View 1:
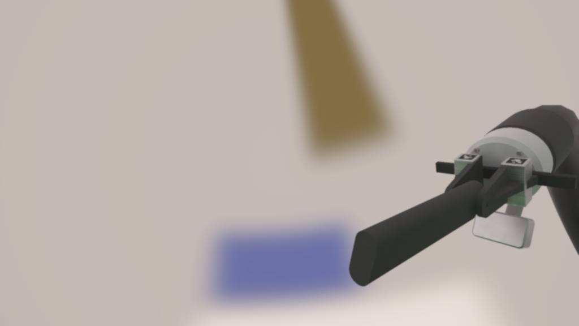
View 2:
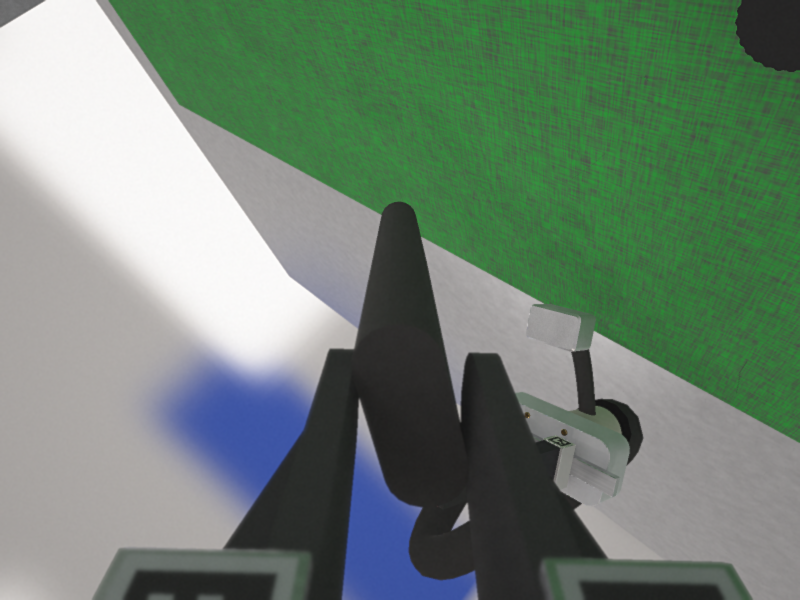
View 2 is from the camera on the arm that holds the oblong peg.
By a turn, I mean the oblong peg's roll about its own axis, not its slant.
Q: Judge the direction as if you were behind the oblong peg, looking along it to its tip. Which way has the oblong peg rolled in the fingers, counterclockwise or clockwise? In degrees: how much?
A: 16 degrees counterclockwise
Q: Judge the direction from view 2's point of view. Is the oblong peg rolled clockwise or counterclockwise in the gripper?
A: Counterclockwise
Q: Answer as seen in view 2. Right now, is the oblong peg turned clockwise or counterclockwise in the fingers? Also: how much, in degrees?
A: 16 degrees counterclockwise
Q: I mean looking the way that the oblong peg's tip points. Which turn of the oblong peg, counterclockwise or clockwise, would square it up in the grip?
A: Clockwise
